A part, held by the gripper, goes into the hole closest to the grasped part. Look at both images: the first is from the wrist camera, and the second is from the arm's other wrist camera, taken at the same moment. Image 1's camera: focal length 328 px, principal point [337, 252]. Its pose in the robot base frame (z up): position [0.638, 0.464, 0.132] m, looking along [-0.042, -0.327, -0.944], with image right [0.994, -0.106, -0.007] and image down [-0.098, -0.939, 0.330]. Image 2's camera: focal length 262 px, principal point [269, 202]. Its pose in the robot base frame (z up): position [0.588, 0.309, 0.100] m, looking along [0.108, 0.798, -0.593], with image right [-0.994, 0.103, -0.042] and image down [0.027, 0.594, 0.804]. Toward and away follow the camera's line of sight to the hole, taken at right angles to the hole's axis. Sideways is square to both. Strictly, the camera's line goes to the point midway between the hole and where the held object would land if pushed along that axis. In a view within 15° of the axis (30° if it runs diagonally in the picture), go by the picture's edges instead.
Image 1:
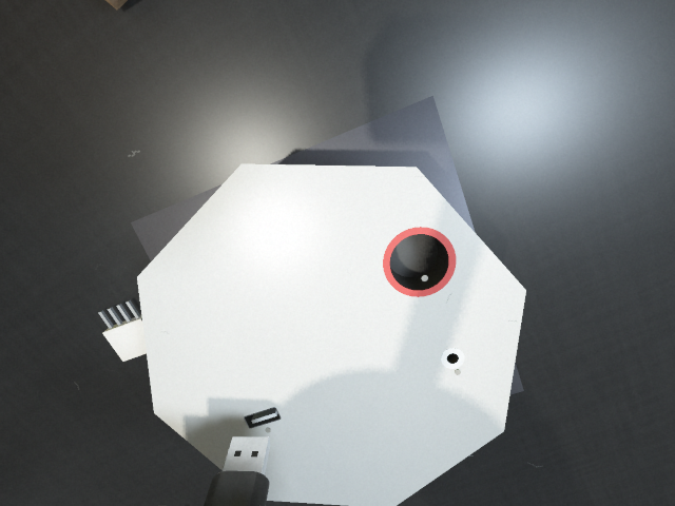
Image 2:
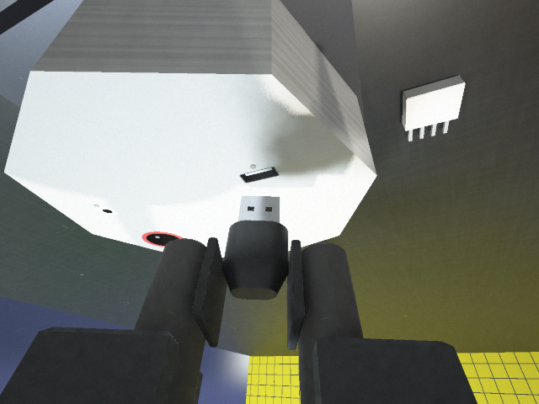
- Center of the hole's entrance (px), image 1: [262, 417]
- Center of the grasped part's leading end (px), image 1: [251, 440]
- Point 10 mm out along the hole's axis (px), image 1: [253, 439]
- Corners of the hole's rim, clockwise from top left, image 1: [244, 417], [275, 407], [280, 418], [249, 428]
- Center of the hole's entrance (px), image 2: [259, 175]
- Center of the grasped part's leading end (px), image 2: [261, 200]
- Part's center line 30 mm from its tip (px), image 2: [254, 290]
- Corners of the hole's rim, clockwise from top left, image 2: [239, 175], [273, 166], [279, 175], [246, 182]
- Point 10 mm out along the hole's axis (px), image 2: [258, 200]
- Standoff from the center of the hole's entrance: 10.1 mm
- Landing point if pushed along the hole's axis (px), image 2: [261, 174]
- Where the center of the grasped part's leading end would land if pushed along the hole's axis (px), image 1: [260, 418]
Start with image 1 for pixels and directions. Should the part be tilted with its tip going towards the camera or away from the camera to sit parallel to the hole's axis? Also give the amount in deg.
Away, 12 degrees
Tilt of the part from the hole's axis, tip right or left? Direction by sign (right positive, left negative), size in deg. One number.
-7
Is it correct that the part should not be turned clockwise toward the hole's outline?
Yes
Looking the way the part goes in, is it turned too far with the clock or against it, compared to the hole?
With it
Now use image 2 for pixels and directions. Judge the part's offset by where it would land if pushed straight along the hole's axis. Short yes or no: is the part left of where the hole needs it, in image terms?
No
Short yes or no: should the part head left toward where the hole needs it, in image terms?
Yes
